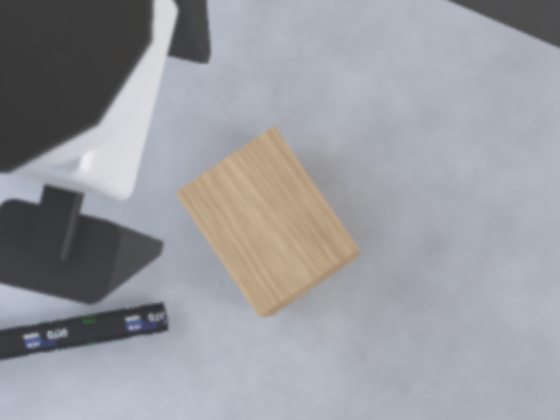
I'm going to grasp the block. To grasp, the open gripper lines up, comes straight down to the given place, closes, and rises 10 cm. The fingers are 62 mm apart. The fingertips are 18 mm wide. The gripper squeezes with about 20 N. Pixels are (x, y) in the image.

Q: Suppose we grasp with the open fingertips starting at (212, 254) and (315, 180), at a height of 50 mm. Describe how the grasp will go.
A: It's held firmly, and lifts cleanly.
